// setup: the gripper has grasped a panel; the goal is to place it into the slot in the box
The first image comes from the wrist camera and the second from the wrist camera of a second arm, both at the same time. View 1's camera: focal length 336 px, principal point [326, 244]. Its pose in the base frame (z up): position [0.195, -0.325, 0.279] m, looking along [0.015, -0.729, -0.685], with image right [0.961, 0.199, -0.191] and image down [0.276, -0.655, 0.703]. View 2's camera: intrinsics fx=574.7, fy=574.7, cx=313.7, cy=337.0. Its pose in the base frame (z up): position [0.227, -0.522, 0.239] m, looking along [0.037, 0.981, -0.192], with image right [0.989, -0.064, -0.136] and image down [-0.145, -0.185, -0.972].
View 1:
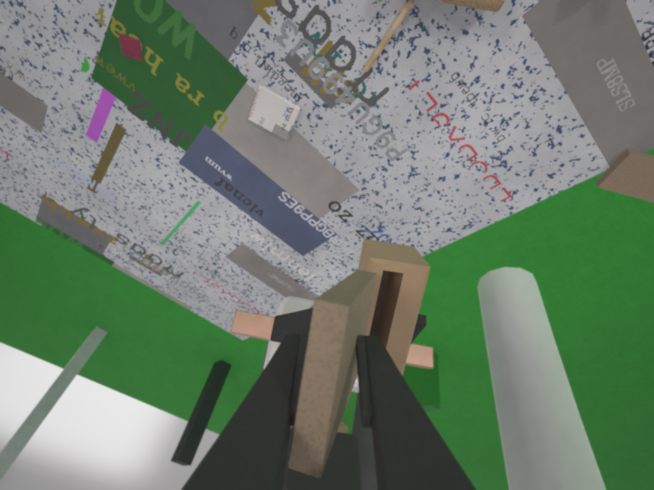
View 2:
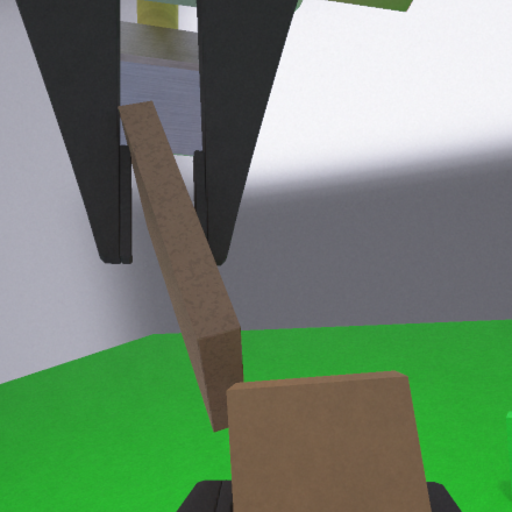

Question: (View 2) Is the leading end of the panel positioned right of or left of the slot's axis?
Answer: Left
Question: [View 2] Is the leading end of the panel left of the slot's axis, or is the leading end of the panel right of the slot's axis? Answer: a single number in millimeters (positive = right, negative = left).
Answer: -10.1
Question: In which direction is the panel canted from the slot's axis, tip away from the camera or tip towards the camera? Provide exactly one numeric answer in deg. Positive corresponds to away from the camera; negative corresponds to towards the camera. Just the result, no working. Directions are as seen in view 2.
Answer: -12
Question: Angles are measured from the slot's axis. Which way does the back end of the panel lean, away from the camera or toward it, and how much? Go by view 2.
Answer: Away from the camera, 12 degrees.
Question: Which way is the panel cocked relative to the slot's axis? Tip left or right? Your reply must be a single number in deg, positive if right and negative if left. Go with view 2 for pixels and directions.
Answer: 15
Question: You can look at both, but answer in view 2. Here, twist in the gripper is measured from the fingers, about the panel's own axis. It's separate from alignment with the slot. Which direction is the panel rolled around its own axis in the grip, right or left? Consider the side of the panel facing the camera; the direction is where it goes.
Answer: Left
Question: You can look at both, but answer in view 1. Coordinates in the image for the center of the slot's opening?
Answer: [383, 314]
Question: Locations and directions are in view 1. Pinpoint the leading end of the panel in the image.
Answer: [359, 317]
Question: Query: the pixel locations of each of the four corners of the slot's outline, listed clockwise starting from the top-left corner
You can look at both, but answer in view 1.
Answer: [383, 270], [403, 273], [384, 355], [365, 352]
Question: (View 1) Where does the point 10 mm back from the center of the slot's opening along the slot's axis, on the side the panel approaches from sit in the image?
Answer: [387, 327]
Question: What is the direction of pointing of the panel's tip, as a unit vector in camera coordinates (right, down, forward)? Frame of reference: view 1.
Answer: [0.23, -0.03, 0.97]
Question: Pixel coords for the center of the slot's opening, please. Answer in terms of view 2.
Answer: [288, 424]
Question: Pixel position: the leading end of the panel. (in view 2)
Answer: [225, 387]
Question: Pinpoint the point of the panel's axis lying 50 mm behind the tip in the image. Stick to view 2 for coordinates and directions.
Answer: [156, 191]
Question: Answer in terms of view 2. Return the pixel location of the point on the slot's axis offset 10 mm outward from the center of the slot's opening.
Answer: [282, 367]
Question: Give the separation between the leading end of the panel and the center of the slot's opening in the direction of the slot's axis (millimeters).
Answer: 7.5 mm
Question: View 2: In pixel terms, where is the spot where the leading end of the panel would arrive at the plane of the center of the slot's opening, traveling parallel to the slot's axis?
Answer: [228, 430]
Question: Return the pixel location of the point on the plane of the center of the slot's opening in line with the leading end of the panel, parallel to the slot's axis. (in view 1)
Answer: [357, 308]
